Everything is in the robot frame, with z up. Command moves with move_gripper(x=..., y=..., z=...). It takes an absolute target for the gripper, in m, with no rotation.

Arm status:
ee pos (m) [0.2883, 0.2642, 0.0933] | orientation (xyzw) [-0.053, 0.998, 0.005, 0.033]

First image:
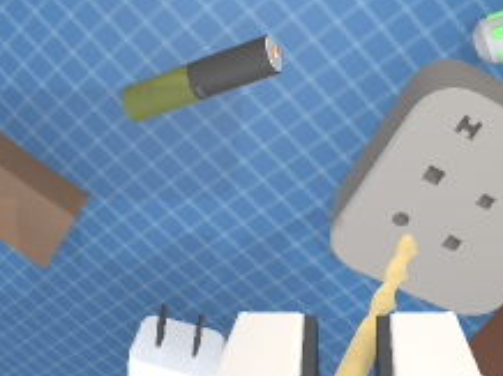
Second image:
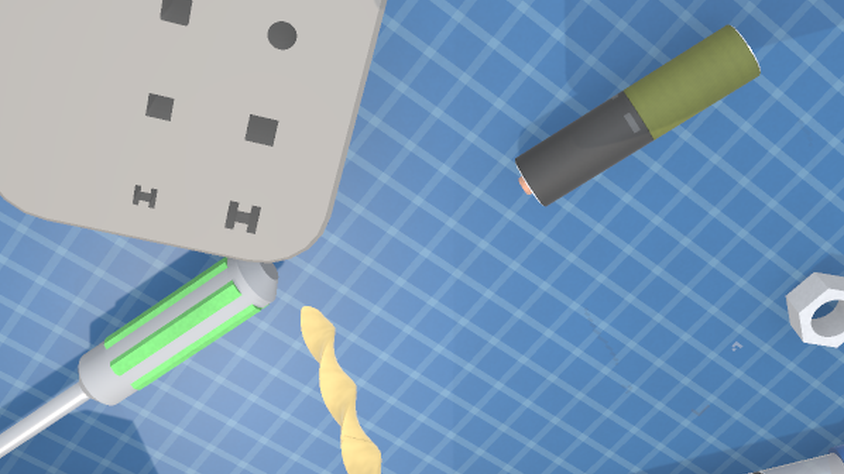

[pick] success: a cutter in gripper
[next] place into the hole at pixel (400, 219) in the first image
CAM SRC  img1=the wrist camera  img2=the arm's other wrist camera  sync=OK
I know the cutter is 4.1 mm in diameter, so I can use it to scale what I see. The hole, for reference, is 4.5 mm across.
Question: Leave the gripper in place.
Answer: move_gripper(x=0.2883, y=0.2642, z=0.0933)

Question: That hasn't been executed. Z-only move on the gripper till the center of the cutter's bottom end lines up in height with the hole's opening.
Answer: move_gripper(x=0.2883, y=0.2642, z=0.0524)

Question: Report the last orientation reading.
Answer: [-0.053, 0.998, 0.005, 0.033]
